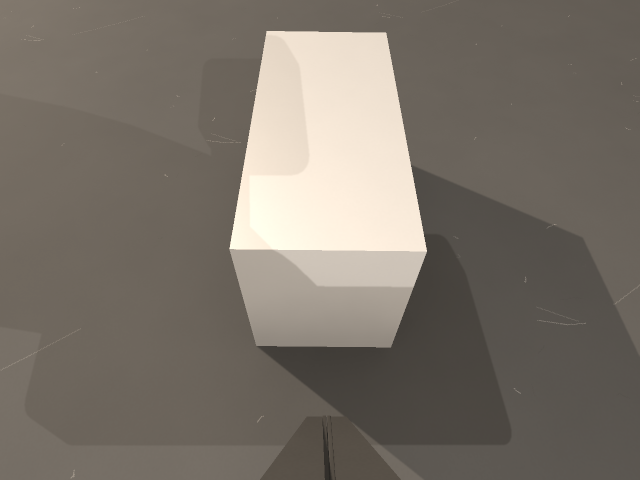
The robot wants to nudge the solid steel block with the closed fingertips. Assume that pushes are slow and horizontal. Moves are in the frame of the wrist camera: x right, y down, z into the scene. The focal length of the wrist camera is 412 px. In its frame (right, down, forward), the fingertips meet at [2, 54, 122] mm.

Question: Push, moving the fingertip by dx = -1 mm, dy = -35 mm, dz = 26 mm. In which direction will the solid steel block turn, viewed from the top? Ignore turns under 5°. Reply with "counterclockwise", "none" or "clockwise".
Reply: none
